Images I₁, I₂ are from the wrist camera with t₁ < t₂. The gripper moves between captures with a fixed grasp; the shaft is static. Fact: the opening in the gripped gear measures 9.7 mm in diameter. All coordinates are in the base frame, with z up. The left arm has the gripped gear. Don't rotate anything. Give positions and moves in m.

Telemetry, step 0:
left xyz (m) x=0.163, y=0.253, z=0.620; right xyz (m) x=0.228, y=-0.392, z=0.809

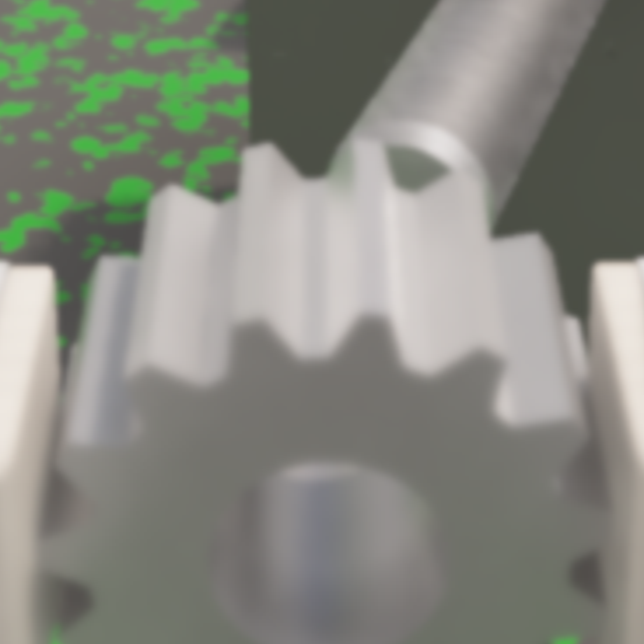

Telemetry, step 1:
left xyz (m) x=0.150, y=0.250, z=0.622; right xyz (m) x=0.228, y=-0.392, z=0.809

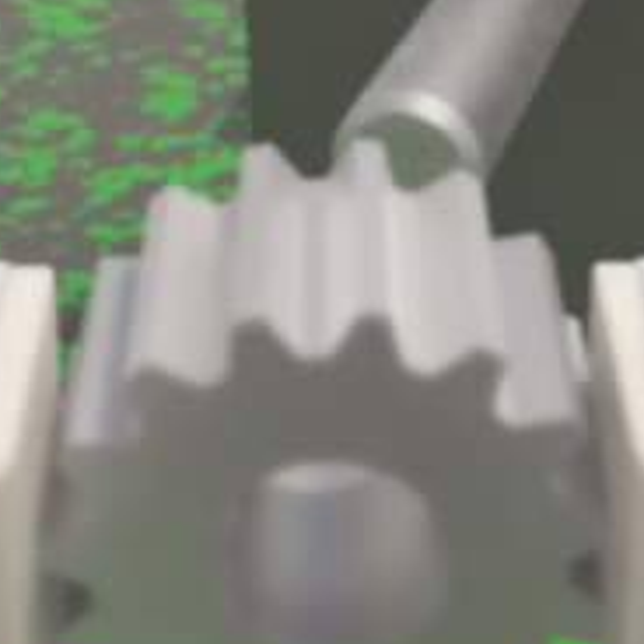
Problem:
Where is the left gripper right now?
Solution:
x=0.150, y=0.250, z=0.622

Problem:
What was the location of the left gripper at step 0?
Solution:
x=0.163, y=0.253, z=0.620
